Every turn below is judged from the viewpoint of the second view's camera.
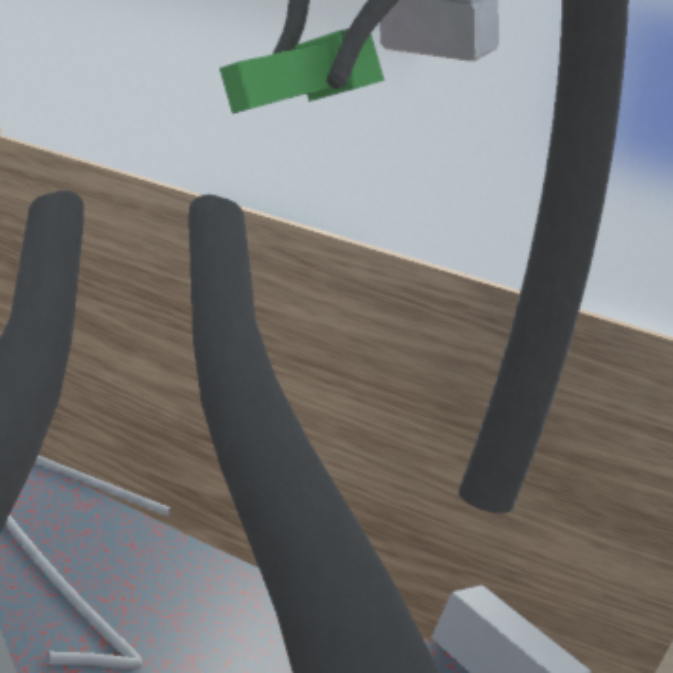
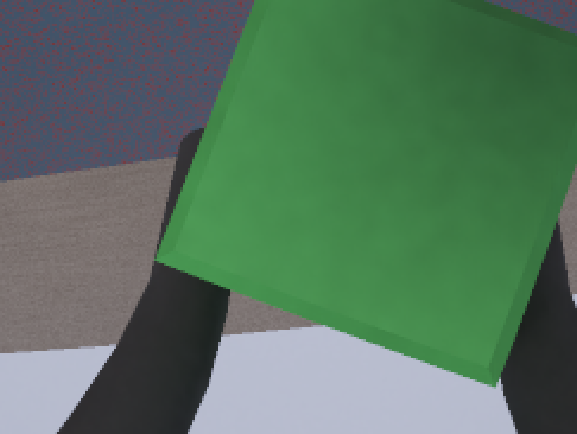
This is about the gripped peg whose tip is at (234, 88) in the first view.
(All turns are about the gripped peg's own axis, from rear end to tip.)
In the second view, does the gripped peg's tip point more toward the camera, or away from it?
away
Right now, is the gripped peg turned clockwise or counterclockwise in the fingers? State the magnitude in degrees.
clockwise, 19 degrees
